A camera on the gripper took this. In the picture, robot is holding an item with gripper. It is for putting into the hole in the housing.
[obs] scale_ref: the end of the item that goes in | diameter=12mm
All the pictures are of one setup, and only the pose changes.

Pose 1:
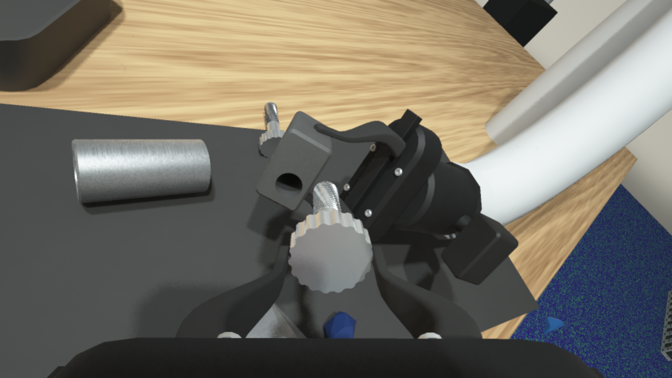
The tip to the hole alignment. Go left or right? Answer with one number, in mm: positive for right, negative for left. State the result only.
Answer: -18

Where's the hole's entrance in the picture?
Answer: (288, 185)

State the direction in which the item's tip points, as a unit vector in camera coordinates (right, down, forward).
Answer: [-0.07, -0.42, 0.90]

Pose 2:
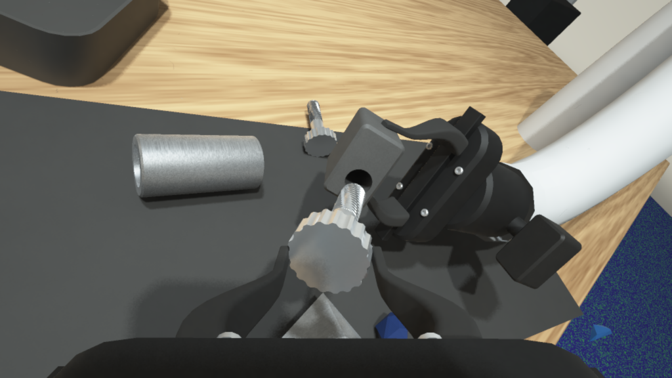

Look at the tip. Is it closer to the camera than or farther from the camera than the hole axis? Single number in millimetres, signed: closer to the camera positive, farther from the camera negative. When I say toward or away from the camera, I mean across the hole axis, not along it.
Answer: -3

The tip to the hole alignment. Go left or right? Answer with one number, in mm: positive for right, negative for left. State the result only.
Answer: 3

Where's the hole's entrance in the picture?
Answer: (358, 182)

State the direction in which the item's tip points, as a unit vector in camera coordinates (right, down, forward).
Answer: [0.21, -0.40, 0.89]

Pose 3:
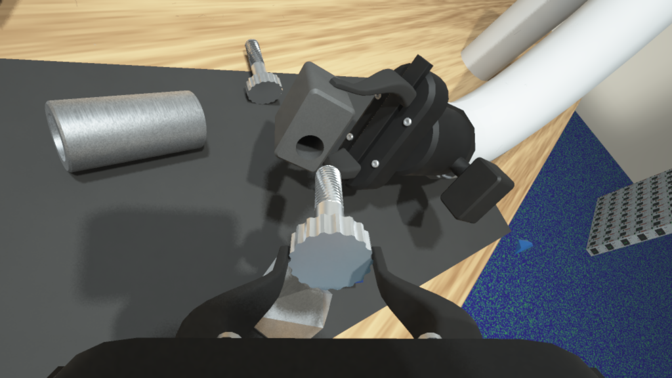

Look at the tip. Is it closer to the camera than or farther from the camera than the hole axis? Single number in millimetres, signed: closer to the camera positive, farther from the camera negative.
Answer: -8

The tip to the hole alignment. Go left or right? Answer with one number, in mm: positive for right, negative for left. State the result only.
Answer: -6

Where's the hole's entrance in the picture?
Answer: (310, 147)

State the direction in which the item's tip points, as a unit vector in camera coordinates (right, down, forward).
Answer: [-0.04, -0.59, 0.81]

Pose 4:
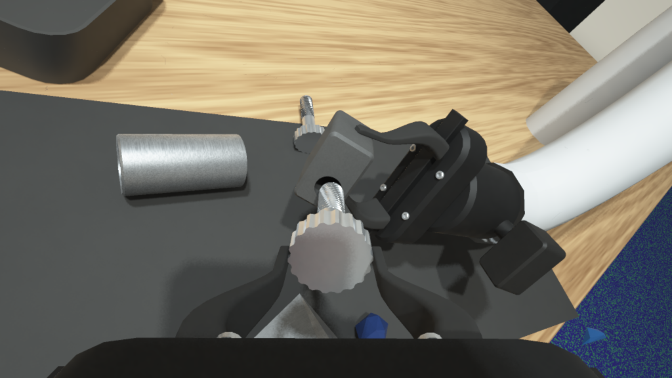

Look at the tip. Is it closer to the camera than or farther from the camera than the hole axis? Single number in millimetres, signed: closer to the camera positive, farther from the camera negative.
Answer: 0

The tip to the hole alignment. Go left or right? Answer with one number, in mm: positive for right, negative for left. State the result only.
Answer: -2

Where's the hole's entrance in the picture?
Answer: (328, 188)

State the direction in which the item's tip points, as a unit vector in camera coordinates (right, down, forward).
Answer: [-0.01, -0.41, 0.91]

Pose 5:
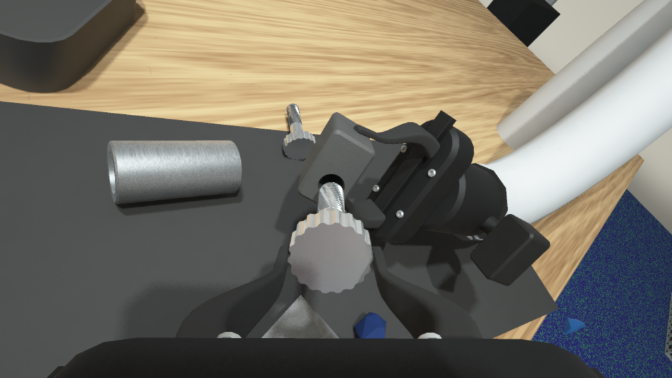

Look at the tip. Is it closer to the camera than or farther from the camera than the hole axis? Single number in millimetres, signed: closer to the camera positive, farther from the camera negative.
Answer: 0

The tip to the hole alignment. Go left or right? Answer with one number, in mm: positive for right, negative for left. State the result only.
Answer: 0

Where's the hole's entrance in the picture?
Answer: (331, 186)

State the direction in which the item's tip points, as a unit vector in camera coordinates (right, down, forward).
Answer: [-0.01, -0.41, 0.91]

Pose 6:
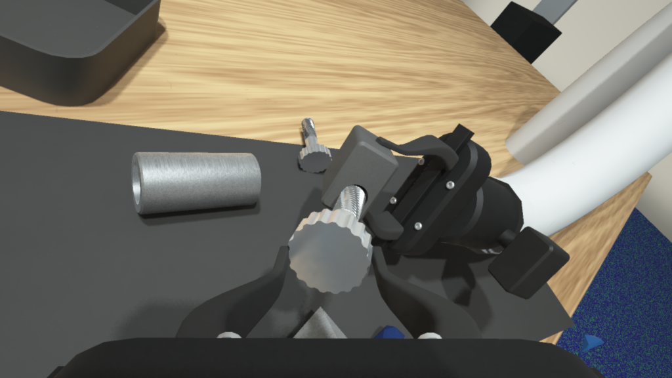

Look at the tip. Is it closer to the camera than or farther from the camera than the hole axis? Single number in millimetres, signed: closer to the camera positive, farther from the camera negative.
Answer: 4

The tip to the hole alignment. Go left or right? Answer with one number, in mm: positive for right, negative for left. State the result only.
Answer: 1

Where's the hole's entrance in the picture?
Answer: (354, 196)

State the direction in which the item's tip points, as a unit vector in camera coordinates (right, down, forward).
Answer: [0.21, -0.38, 0.90]

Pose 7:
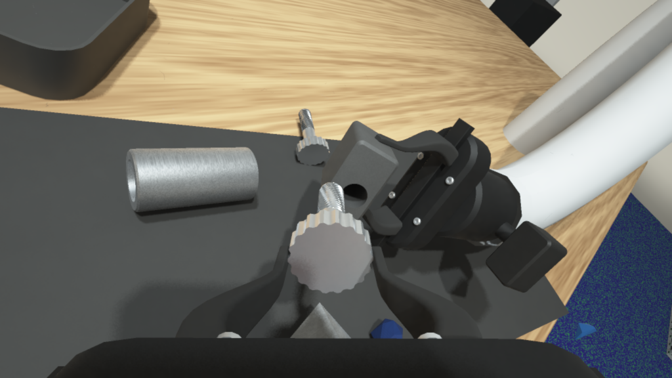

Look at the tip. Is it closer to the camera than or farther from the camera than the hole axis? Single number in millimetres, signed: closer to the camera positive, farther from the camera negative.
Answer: 5

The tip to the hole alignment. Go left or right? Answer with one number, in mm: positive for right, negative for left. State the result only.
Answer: 11

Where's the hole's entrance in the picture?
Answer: (354, 195)

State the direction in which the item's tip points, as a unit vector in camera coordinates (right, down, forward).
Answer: [-0.01, -0.41, 0.91]
